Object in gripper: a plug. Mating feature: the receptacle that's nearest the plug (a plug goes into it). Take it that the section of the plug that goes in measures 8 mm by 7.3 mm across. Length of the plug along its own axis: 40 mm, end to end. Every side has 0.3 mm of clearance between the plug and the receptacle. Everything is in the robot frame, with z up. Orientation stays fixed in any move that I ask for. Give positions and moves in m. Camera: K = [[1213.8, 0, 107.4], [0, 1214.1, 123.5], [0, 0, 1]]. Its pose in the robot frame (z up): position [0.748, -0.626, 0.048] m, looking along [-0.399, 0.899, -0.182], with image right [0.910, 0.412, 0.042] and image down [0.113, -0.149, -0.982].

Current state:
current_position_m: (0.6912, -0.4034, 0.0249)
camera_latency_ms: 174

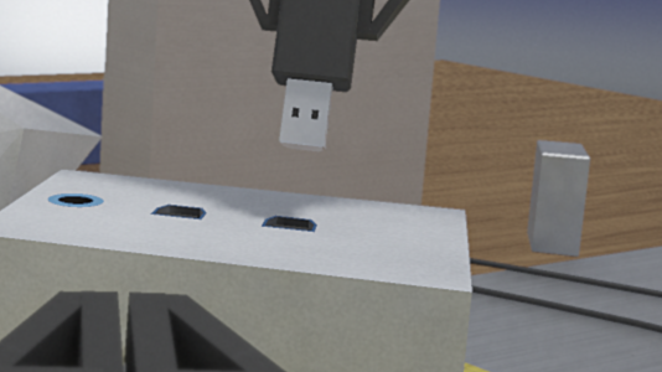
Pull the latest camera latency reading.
174 ms

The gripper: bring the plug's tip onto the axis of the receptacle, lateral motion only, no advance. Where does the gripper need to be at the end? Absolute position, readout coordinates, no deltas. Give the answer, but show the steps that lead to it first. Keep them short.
Now at (0.6912, -0.4034, 0.0249)
Move by (-0.0005, -0.0030, 0.0000)
x: 0.6912 - 0.0005 = 0.6907
y: -0.4034 - 0.0030 = -0.4064
z: 0.0249 + 0.0000 = 0.0249
Final answer: (0.6907, -0.4064, 0.0249)

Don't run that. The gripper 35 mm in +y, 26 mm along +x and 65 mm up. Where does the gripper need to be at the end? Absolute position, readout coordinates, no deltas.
(0.7172, -0.3684, 0.0899)
